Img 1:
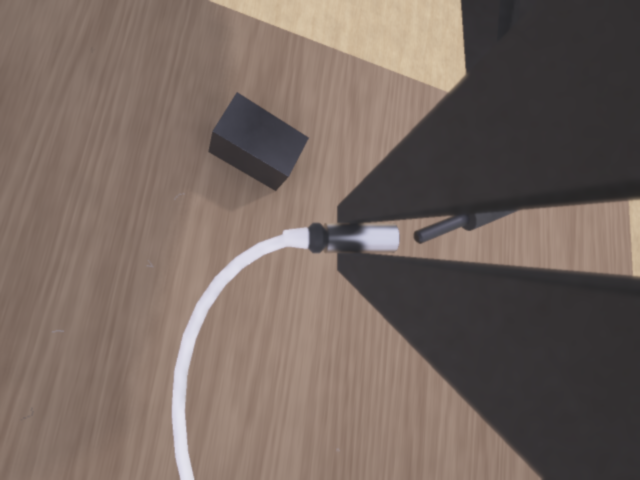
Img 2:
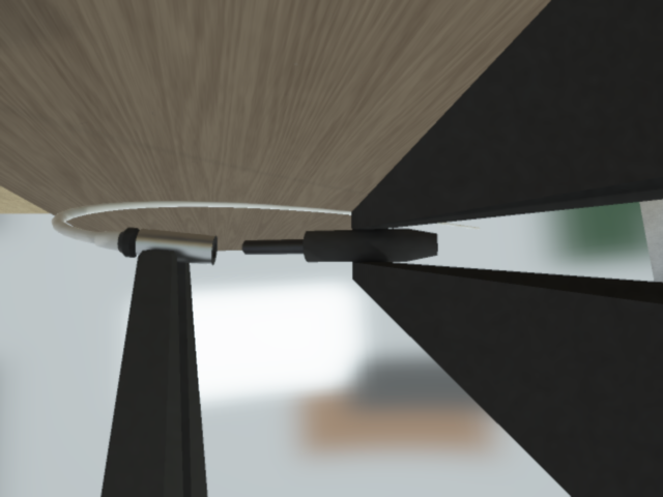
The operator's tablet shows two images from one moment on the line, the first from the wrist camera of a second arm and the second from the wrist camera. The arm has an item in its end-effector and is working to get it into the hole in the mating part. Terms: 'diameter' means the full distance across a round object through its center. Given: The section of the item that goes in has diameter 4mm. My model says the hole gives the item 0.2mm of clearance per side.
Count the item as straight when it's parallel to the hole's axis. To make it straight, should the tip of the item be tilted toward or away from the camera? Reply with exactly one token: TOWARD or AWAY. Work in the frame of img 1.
AWAY

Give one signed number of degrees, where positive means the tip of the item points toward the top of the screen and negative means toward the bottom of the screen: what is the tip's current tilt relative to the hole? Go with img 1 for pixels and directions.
-19

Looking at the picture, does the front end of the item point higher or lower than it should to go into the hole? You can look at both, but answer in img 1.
lower

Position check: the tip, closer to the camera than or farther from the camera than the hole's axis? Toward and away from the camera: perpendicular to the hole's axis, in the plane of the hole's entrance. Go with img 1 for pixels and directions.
farther

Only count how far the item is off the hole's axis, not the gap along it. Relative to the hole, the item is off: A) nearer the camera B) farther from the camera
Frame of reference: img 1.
B

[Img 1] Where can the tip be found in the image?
(416,238)

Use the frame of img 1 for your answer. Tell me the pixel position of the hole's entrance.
(392,238)

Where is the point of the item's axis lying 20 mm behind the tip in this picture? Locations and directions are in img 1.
(471,215)

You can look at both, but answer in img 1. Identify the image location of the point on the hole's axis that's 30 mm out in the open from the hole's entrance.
(490,238)

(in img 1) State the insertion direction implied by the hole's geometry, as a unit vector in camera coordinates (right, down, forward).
[-0.98, 0.00, -0.19]

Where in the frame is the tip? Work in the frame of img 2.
(244,247)

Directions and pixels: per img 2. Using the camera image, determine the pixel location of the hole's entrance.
(214,250)

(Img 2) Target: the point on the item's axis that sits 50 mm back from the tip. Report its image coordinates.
(435,244)

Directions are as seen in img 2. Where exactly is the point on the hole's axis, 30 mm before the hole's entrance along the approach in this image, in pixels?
(324,261)

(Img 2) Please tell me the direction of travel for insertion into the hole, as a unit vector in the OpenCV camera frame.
[-0.99, -0.10, -0.09]

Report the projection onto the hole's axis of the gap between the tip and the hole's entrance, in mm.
8 mm

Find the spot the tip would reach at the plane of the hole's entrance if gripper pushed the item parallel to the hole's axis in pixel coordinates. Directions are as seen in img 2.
(215,244)

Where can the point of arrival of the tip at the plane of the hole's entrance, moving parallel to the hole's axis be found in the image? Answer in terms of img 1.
(390,238)

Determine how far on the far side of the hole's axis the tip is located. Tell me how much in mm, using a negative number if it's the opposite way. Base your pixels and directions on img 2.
0
